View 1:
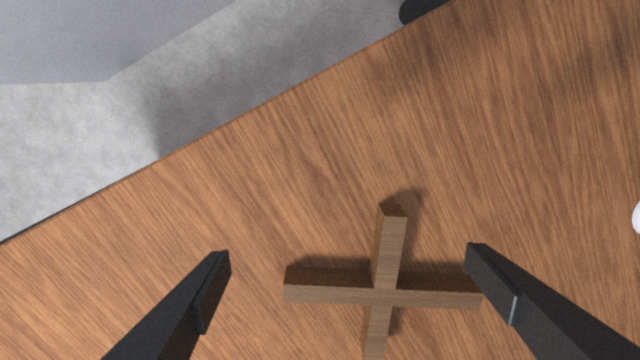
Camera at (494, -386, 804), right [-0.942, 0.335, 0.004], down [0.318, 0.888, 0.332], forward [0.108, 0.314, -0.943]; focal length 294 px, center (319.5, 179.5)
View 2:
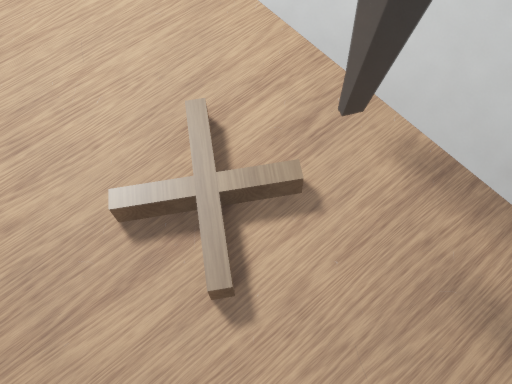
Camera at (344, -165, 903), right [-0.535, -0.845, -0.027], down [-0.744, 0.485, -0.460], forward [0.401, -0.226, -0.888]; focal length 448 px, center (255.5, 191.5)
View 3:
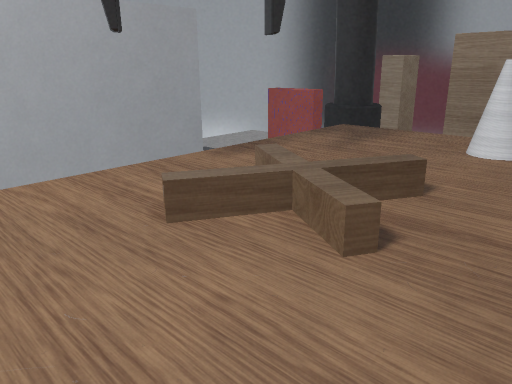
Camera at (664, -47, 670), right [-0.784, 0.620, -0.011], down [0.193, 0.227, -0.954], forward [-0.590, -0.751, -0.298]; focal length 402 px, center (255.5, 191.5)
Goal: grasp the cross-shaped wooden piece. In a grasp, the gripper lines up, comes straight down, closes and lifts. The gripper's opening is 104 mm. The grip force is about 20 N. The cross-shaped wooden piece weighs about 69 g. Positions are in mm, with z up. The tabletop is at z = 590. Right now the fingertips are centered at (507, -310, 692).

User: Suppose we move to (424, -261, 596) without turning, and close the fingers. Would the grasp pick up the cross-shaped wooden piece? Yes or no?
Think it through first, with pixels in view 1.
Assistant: Open fingertips: (389, 206) and (524, 202)
Their height above the table: 6 mm
Way in: a finger hits the cross-shaped wooden piece at (395, 216).
Answer: No

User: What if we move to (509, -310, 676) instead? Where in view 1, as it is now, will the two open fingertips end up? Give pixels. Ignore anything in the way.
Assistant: (236, 242) and (445, 236)

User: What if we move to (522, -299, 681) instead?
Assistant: (220, 273) and (428, 267)

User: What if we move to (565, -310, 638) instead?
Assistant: (173, 236) and (335, 232)

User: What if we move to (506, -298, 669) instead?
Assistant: (254, 253) and (450, 247)

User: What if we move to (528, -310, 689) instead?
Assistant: (192, 269) and (416, 262)

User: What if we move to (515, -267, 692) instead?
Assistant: (253, 335) and (464, 329)

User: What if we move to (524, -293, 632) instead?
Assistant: (244, 234) and (401, 229)

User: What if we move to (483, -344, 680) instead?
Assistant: (254, 167) and (492, 159)
